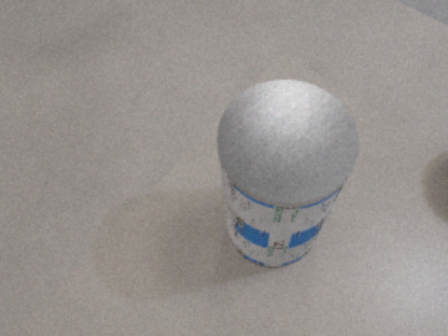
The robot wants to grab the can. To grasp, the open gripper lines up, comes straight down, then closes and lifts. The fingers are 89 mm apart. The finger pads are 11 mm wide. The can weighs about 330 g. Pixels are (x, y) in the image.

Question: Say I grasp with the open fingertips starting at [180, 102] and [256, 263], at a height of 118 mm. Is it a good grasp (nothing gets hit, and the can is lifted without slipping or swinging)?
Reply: No
